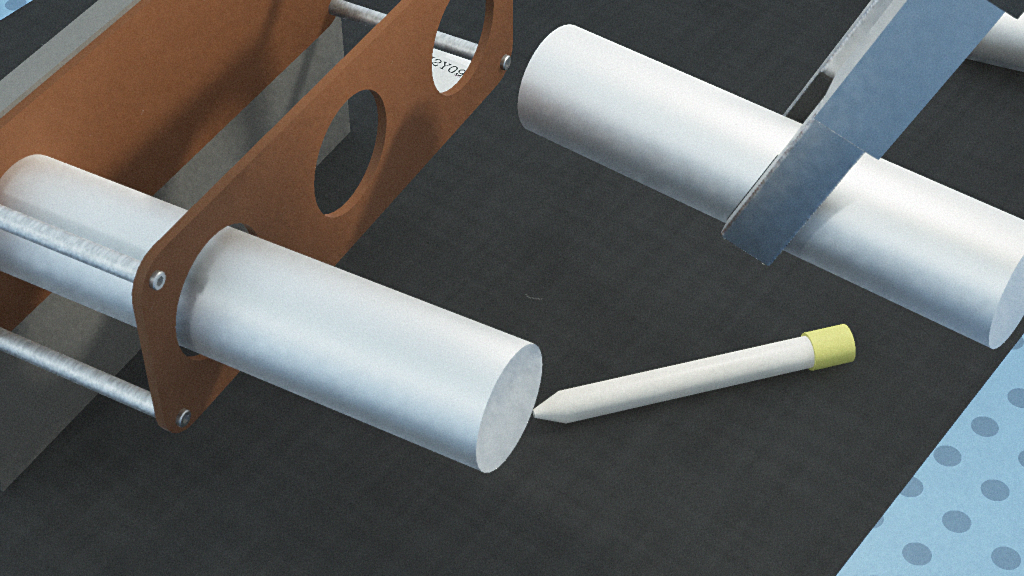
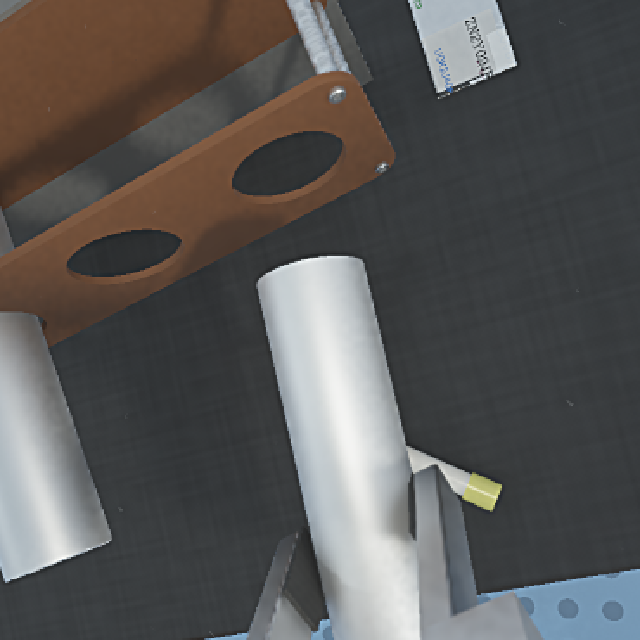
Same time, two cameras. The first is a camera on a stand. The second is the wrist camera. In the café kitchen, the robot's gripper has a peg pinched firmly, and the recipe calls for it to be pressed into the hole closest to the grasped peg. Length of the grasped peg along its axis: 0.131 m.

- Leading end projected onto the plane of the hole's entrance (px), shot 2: (272, 179)
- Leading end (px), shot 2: (311, 276)

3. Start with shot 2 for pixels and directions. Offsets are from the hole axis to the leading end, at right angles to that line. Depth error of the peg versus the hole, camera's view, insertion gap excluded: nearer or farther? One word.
farther

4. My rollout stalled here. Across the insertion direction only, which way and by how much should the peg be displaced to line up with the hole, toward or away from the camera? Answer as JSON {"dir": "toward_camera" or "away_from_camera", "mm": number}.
{"dir": "toward_camera", "mm": 1.2}
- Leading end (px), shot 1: (552, 78)
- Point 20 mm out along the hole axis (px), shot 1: (530, 57)
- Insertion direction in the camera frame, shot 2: [-0.37, -0.92, 0.10]
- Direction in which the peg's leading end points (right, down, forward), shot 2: [-0.23, -0.97, 0.08]
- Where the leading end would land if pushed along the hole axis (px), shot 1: (453, 46)
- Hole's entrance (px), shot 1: (463, 35)

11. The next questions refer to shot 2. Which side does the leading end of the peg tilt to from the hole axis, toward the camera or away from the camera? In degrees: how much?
Toward, 1.8°
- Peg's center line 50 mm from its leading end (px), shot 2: (352, 458)
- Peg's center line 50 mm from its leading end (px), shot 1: (716, 152)

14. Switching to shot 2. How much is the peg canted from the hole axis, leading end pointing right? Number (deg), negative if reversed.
8.8

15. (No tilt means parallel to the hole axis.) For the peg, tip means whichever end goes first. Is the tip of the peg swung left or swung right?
It's swung right.
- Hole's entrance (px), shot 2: (290, 170)
